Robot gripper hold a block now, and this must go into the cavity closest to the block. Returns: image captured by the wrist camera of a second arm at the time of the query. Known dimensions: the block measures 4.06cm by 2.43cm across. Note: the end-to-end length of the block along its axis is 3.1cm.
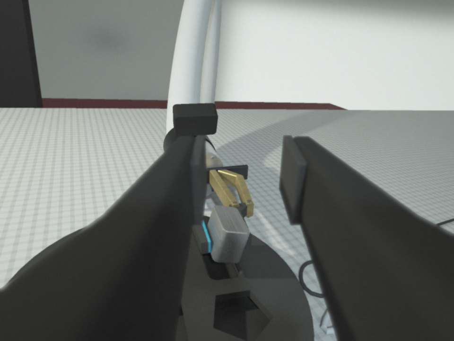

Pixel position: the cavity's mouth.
[220, 259]
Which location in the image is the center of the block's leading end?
[221, 247]
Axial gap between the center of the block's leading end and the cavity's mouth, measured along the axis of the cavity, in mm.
15.2 mm
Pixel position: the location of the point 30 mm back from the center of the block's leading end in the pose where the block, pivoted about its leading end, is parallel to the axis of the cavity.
[224, 219]
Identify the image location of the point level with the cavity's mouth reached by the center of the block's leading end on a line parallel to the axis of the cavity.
[219, 261]
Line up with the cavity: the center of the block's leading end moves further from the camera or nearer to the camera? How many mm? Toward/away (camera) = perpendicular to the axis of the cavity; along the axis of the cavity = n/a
Further, 1.9 mm
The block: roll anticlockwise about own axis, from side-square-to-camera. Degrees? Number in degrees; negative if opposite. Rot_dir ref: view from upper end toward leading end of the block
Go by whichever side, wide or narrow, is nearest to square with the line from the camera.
+26
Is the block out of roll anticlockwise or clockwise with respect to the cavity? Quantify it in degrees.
Clockwise, 1°
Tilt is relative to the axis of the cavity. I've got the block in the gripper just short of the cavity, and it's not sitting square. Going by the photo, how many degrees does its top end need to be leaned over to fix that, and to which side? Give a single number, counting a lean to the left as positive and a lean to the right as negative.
10°
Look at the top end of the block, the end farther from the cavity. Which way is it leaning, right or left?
Right
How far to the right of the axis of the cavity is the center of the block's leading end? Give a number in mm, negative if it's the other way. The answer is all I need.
-0.5
